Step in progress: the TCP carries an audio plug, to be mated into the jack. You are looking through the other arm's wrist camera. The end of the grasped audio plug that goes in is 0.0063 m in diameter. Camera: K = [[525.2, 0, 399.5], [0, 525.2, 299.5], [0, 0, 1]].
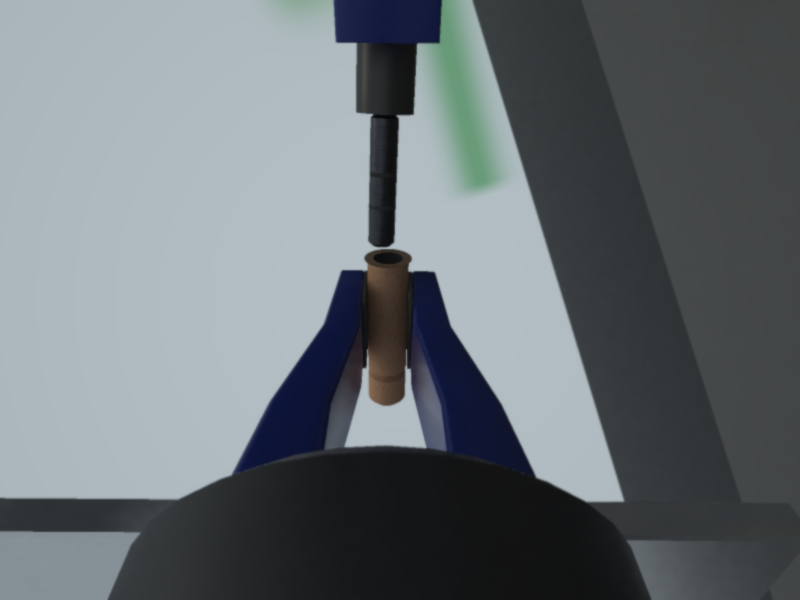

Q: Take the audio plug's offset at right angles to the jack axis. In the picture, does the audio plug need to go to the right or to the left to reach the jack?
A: It needs to go to the right.
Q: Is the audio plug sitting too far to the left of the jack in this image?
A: Yes
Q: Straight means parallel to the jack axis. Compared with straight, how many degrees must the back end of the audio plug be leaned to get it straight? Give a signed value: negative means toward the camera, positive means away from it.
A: -6°
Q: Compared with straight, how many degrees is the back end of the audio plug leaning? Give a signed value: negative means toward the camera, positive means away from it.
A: +6°
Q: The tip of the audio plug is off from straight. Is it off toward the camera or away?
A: toward
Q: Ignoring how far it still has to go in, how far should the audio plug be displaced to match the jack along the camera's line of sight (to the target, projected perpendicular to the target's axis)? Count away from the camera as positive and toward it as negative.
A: -3 mm
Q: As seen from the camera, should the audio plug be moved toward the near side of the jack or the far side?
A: near
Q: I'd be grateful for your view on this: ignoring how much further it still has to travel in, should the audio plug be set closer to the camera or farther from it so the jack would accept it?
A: closer
